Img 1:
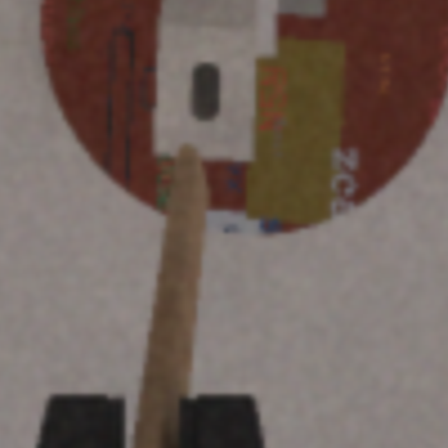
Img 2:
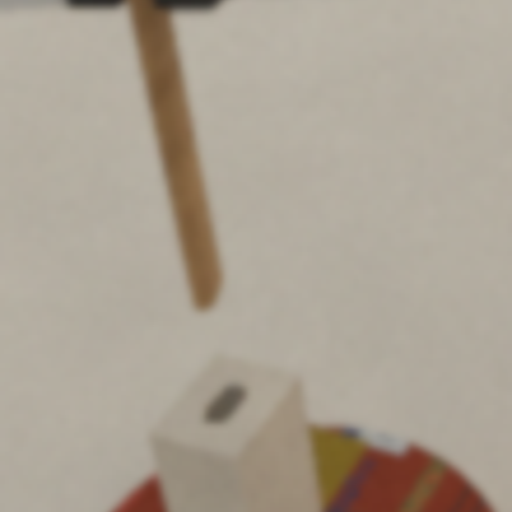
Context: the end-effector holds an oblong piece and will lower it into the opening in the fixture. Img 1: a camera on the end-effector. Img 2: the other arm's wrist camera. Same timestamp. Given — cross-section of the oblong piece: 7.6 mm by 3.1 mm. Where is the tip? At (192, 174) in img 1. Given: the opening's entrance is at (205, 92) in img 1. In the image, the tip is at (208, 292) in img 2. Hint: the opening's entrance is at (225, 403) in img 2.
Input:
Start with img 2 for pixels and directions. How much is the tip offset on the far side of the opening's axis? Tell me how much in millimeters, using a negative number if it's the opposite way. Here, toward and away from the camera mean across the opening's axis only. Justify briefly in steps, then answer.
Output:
Img 2: tip at (208, 292), opening at (225, 403)
Img 1: tip at (192, 174), opening at (205, 92)
Let g be the gap along the axis, d the offset away from img 2's camera, and s the offset to the right in img 2
s ≈ 0.8 mm
In img 2 it looks 14.7 mm out along the axis: 0.77 g + 0.64 d = 14.7
In img 1 it looks -1.1 mm across the axis (right is positive): 0.63 d - 0.78 s = -1.1
Solving: g = 19.7 mm, d = -0.8 mm
Answer: -0.8
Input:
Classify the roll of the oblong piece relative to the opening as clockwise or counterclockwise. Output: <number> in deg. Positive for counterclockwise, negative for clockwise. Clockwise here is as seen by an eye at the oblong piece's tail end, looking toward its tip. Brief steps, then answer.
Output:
Across its tip, its midline runs from (197, 292) to (220, 293)
Matched to the opening, that would run from (198, 290) to (218, 295)
So it's rolled about 16° counterclockwise
Answer: +16
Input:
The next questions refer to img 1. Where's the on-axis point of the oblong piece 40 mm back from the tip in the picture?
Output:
(163, 404)
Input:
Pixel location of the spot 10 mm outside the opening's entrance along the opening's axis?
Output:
(203, 132)
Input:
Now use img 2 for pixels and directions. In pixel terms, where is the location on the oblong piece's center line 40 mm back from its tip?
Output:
(153, 26)
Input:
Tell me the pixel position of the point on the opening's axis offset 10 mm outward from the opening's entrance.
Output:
(213, 348)
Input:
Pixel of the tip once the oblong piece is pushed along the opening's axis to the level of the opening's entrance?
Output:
(231, 406)
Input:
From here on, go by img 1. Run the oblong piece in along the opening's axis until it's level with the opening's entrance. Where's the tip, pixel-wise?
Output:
(198, 91)
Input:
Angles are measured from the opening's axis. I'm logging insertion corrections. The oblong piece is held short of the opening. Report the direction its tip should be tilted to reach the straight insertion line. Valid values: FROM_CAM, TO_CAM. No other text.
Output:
TO_CAM
